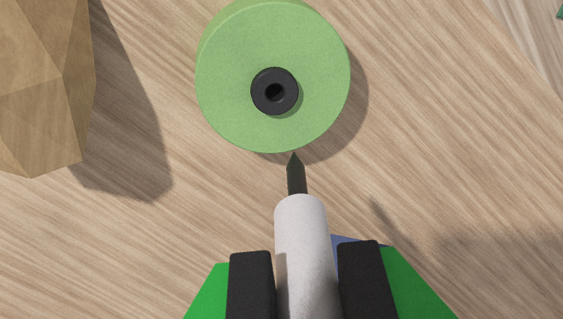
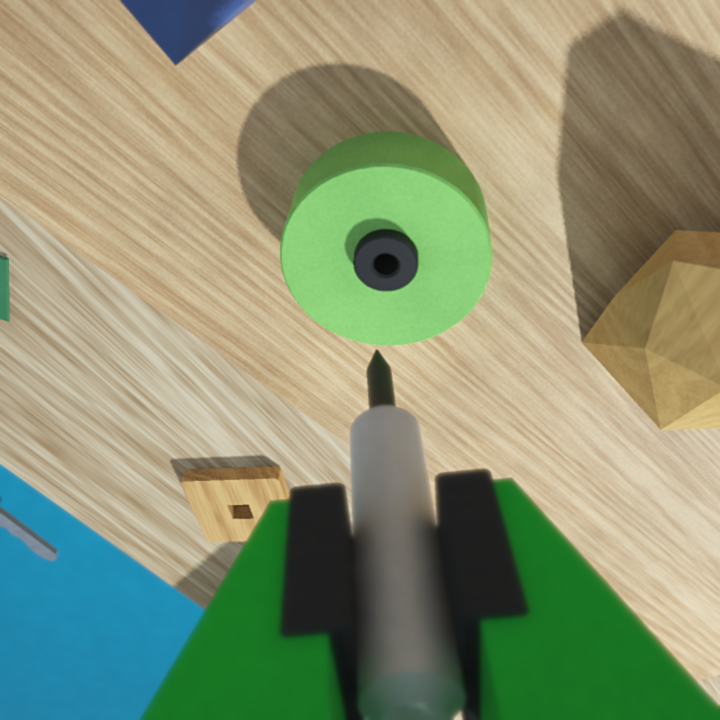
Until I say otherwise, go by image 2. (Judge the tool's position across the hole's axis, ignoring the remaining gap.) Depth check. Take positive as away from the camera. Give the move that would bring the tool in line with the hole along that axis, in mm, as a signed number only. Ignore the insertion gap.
+3
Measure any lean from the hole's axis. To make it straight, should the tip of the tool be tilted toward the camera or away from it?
The tip should be tilted 7° toward the camera.
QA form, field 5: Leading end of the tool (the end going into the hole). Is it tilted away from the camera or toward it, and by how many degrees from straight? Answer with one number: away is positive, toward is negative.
7°
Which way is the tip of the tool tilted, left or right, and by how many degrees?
Left, 6 degrees
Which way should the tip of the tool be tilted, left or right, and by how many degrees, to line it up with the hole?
Right, 6 degrees
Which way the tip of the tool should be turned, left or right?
It should be turned to the right.
